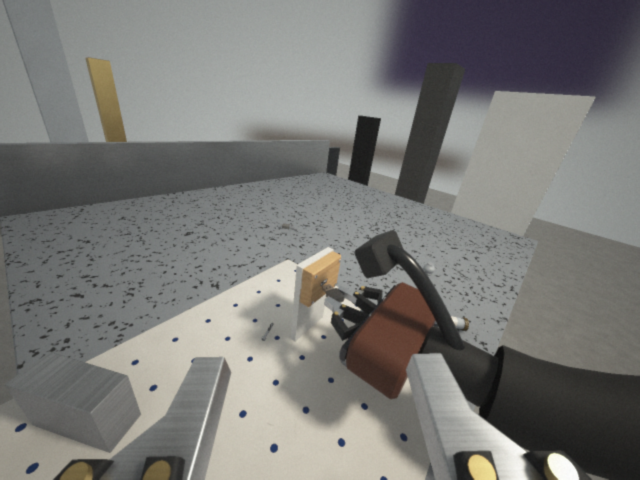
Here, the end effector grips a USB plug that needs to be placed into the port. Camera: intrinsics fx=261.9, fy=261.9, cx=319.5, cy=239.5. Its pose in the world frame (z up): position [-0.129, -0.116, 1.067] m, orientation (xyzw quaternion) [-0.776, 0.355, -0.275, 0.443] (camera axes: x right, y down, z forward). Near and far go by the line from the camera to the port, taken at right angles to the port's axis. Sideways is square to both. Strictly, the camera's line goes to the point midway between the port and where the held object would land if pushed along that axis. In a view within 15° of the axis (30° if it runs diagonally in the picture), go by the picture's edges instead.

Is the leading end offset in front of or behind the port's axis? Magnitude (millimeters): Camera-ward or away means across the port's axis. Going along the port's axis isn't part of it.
Unclear from this view: somewhere between 7.0 mm in front and 6.0 mm behind. I'd look again from closer, or from another side.
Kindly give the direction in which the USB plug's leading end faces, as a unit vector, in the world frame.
[0.37, 0.93, -0.02]
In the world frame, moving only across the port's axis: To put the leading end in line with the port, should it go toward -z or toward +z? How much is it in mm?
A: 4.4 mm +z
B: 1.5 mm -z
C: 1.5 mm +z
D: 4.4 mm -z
A
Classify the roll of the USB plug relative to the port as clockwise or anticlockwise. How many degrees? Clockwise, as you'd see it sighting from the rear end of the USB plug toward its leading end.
Unclear from this view: probably between 17° clockwise and 32° anticlockwise. A closer look or another angle would help.
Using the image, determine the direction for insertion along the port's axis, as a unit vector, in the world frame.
[0.00, 1.00, 0.00]
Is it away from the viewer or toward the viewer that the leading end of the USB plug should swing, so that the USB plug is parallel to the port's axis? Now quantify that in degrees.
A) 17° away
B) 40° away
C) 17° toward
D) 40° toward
C
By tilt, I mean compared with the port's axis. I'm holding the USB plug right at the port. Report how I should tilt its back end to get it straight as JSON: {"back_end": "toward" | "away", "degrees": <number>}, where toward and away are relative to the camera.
{"back_end": "away", "degrees": 17}
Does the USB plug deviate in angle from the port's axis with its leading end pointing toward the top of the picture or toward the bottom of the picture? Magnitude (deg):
up, 13°
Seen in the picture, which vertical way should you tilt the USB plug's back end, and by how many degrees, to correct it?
Up, 13°
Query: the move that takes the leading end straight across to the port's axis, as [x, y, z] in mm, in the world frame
[0.1, 0.0, 4.4]
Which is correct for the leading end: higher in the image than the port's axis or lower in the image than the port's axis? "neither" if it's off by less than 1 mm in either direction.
lower
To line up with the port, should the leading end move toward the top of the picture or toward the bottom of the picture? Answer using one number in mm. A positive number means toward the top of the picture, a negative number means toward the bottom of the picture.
3.4
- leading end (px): (325, 286)
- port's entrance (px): (324, 282)
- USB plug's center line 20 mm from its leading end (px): (334, 295)
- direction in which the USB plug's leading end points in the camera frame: [-0.52, -0.43, 0.74]
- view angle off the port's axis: 65°
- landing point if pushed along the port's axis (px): (323, 285)
